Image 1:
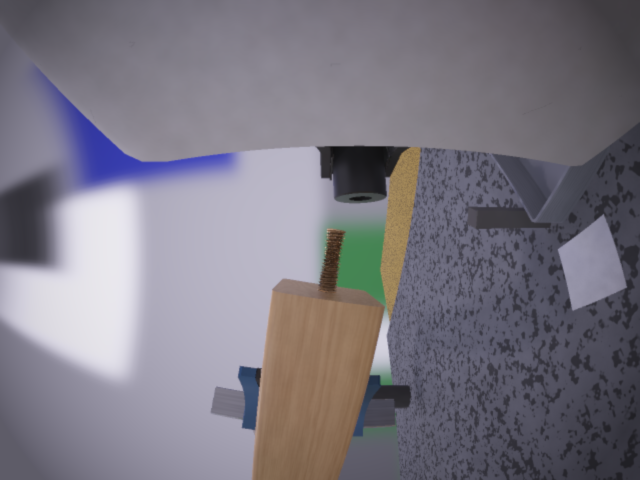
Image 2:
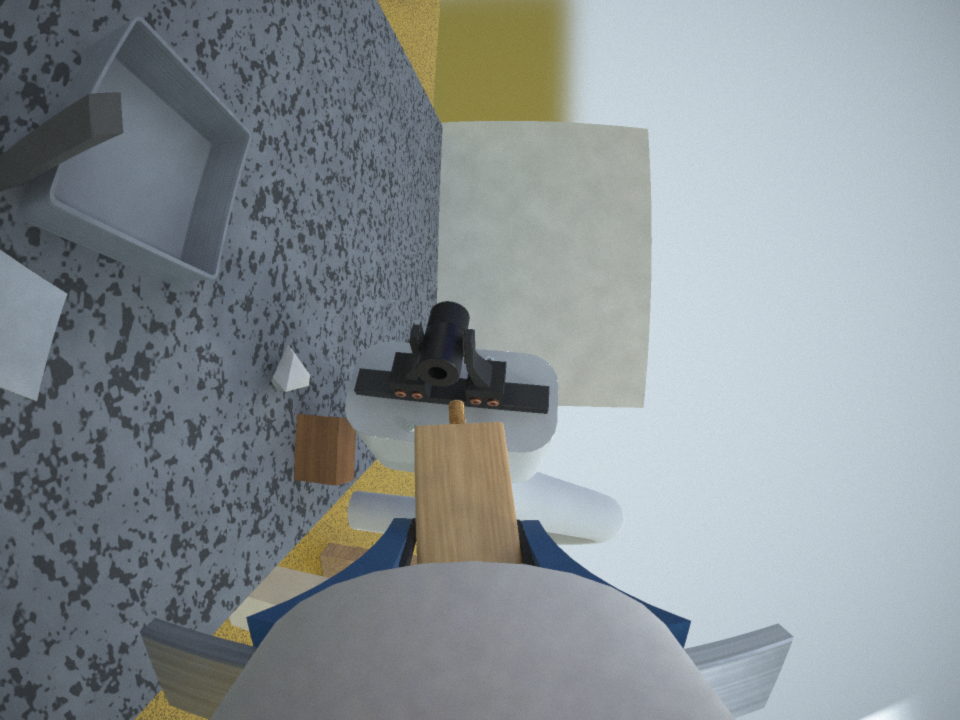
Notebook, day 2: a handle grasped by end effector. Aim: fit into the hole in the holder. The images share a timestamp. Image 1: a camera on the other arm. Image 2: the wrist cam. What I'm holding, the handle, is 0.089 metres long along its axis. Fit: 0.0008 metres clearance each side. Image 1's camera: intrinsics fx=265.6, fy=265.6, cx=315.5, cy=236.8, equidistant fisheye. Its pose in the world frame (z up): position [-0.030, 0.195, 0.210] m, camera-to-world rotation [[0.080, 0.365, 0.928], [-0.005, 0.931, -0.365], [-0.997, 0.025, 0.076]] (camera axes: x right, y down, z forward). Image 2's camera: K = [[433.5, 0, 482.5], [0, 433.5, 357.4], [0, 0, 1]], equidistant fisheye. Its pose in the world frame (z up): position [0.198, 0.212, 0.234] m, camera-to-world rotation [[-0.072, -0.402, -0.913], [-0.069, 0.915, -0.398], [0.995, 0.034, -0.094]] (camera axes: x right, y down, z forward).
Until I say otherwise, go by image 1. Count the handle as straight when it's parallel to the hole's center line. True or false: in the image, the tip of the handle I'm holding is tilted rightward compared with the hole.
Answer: True
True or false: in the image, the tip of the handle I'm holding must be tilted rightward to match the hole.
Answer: False
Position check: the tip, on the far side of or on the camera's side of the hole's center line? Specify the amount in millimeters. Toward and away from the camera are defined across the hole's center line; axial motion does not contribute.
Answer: Camera's side, 5.7 mm
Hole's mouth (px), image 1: (360, 198)
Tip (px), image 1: (336, 230)
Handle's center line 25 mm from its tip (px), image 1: (323, 311)
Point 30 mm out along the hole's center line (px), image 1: (363, 292)
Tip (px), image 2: (456, 404)
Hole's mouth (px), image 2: (437, 373)
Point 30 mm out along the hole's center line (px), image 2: (423, 440)
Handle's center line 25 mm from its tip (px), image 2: (460, 462)
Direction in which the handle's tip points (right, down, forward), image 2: [-0.09, -0.74, 0.67]
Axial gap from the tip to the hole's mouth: 10.4 mm
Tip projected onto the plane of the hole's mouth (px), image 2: (459, 382)
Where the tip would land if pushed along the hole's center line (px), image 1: (335, 196)
